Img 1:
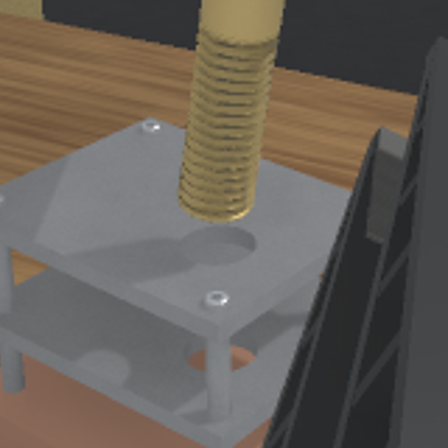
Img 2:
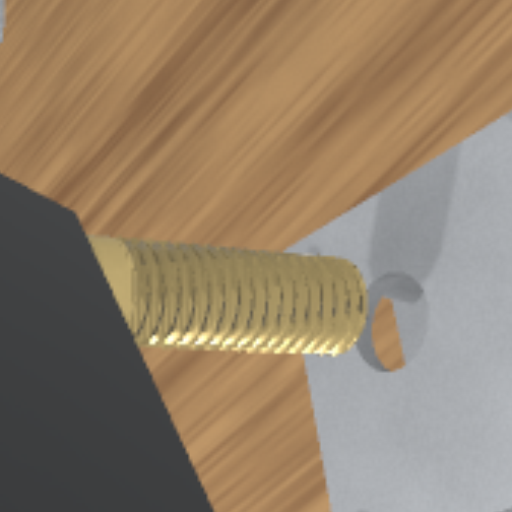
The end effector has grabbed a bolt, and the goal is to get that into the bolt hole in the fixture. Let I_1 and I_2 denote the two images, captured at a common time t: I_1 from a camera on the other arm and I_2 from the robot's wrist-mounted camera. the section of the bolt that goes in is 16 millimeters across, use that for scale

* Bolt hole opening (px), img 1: (217, 244)
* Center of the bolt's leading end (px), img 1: (214, 202)
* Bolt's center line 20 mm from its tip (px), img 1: (226, 121)
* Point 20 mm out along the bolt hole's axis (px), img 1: (215, 162)
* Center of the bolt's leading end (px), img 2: (339, 306)
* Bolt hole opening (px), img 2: (390, 321)
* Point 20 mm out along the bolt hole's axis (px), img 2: (305, 303)
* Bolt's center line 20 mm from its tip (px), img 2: (235, 299)
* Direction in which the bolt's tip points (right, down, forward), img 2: [0.90, 0.06, 0.44]
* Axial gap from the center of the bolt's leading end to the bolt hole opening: 11 mm
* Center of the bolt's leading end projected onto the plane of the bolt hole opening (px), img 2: (385, 316)
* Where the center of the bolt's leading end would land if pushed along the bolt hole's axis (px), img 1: (216, 248)
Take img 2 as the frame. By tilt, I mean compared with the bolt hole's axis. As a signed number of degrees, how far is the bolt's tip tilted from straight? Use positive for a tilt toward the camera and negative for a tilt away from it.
+7°
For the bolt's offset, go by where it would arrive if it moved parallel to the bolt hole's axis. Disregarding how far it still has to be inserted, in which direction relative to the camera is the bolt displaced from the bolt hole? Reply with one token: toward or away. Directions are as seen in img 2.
away
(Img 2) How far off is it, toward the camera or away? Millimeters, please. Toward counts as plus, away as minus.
-1 mm
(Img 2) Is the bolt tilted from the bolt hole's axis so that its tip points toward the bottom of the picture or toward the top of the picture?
Up
